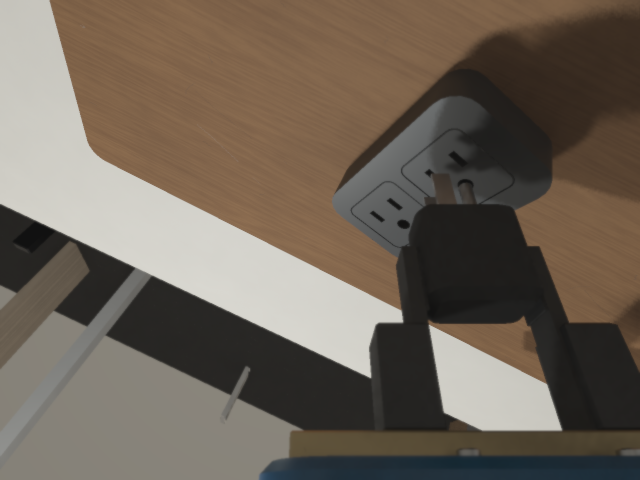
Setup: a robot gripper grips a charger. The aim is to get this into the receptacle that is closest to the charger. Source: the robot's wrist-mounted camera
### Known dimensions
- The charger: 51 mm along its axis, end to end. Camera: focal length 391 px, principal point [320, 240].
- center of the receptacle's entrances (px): [454, 176]
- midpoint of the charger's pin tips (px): [449, 186]
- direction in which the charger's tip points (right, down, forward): [0.00, -0.82, 0.58]
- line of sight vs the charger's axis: 49.6°
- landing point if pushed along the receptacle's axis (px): [452, 171]
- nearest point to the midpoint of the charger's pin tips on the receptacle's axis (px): [451, 191]
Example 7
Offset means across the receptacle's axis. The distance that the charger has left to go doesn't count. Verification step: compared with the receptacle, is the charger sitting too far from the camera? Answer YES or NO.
NO
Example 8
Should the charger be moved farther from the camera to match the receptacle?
Yes
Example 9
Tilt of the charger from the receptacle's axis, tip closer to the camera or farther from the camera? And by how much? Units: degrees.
closer, 6.1°
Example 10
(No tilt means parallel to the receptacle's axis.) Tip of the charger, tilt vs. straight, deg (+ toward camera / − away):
6.1°
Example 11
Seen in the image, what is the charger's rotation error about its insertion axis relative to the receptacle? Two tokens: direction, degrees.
anticlockwise 31.5
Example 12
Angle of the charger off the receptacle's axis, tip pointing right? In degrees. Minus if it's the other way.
-20.2
